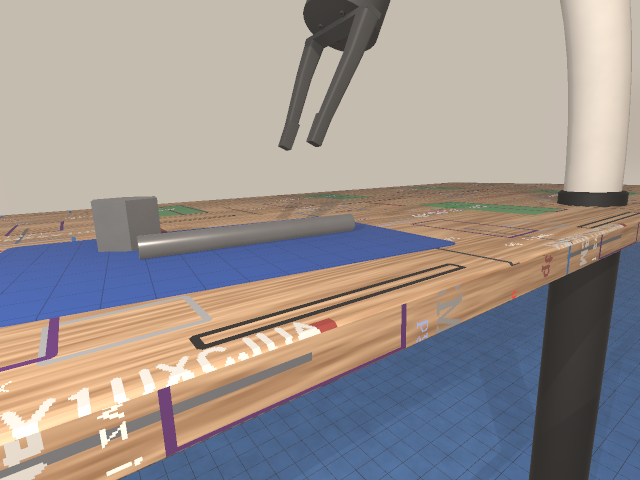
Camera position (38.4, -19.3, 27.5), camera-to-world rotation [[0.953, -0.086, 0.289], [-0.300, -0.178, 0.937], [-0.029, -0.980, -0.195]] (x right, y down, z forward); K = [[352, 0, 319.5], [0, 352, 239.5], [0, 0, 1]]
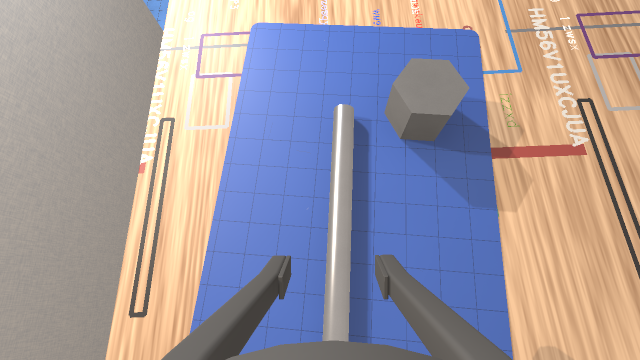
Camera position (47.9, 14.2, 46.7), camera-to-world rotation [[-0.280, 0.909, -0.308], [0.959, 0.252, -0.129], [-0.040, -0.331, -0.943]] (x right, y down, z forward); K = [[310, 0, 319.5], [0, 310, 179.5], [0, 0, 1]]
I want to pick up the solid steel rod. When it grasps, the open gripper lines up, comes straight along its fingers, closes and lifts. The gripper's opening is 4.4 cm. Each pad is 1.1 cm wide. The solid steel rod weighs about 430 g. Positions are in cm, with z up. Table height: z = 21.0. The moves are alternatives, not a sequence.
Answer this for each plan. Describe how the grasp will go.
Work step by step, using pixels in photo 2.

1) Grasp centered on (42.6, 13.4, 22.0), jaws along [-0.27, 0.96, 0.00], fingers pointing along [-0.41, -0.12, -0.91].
Open fingertips: (313, 219) and (368, 219)
Their height above the table: 1.0 cm
Way in: clear.
The fingers overlap it by 1.2 cm from their tips.
Width at the pads: 1.8 cm
Once gripped, the pads press on it about 5° from head-on.
Weight: about 430 g
Center of mass: (339, 219)
The pads can hold that.
Answer: It's held firmly, and lifts cleanly.

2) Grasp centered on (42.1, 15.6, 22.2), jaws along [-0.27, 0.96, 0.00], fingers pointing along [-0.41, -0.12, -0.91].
Open fingertips: (341, 220) and (397, 220)
Their height above the table: 1.2 cm
Way in: a finger hits the solid steel rod at (339, 229).
Answer: A finger hits the solid steel rod on the way in.

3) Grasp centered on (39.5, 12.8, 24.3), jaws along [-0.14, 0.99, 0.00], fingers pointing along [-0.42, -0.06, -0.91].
Open fingertips: (316, 169) and (373, 176)
Their height above the table: 3.3 cm
Way in: clear.
Between the pads: nothing. They close 1.4 cm short of it.
Answer: The fingers miss it, and close on air.

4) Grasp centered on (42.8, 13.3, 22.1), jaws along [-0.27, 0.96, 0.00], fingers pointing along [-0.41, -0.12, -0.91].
Open fingertips: (312, 220) and (367, 220)
Their height above the table: 1.1 cm
Way in: clear.
The fingers overlap it by 1.1 cm from their tips.
Width at the pads: 1.8 cm
Once gripped, the pads press on it about 5° from head-on.
Weight: about 430 g
Center of mass: (339, 219)
The pads can hold that.
Answer: It's held firmly, and lifts cleanly.

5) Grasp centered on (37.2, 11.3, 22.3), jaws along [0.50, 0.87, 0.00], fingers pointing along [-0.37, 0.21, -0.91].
Open fingertips: (316, 136) and (352, 169)
Their height above the table: 1.3 cm
Way in: a finger hits the solid steel rod at (346, 173).
Answer: A finger hits the solid steel rod on the way in.
